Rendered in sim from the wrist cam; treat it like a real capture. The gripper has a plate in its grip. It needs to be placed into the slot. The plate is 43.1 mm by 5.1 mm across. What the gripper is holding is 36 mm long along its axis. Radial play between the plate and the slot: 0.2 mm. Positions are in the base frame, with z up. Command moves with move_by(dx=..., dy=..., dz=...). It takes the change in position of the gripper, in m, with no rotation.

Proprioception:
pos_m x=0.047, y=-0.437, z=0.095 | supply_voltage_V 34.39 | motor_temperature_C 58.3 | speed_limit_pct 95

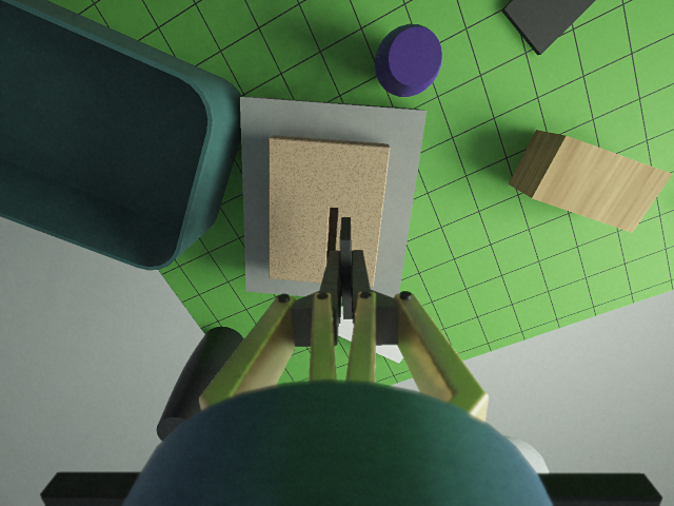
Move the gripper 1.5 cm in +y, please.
move_by(dx=0.000, dy=0.015, dz=0.000)

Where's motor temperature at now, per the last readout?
58.3 C
